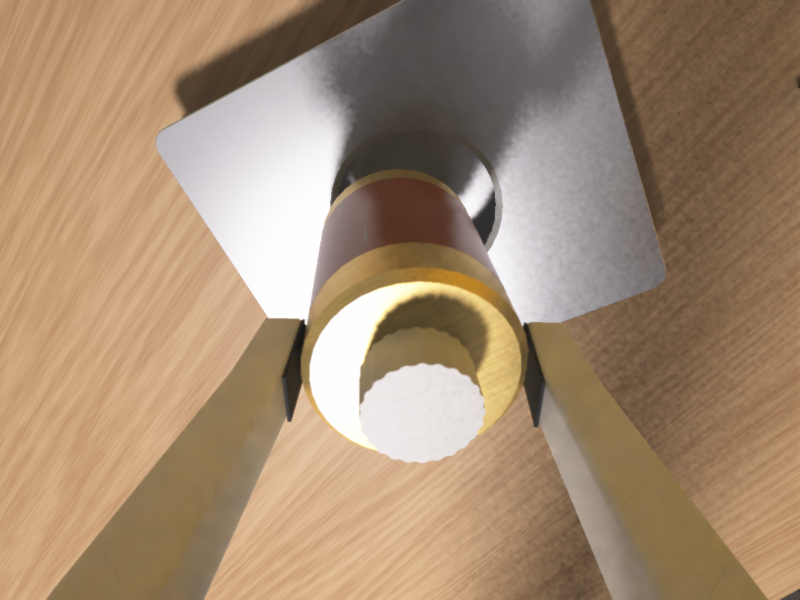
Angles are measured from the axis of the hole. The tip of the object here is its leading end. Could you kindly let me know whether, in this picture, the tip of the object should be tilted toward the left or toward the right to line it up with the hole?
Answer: The tip should be tilted toward the right.
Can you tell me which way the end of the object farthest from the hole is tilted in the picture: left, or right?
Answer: Right
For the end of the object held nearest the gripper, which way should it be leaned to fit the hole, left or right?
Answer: left
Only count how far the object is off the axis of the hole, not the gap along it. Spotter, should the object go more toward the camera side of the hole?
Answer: Yes
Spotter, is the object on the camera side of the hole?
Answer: No
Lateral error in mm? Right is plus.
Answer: -5.4 mm
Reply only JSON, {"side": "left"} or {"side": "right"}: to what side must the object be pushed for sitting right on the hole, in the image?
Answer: {"side": "right"}
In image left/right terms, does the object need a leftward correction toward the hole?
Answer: No
